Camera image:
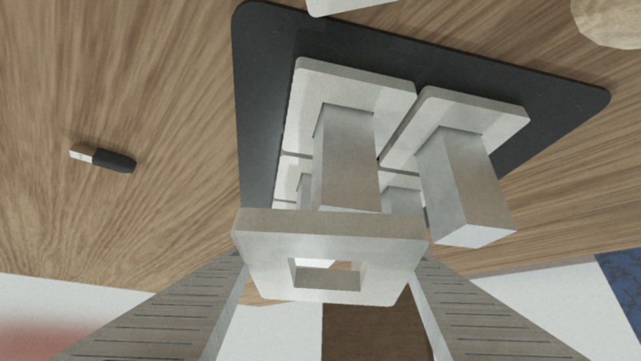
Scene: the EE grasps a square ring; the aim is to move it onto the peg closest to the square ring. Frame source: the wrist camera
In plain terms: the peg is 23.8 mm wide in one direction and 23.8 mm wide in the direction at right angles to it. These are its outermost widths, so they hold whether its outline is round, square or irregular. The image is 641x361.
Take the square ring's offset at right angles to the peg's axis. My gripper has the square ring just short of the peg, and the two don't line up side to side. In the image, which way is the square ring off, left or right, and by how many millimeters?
Left, 5.7 mm
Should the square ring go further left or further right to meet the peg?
right
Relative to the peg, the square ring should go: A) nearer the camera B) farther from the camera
B
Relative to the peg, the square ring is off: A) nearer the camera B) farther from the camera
A
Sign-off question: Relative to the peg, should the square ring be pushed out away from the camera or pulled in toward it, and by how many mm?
Out away from the camera, 2.5 mm
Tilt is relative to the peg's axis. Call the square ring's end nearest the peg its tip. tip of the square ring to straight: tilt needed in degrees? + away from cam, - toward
-10°
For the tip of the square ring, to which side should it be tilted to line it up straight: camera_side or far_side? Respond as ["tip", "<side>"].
["tip", "camera_side"]
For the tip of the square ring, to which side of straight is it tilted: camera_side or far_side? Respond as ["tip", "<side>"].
["tip", "far_side"]
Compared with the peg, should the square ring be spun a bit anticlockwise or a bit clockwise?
clockwise
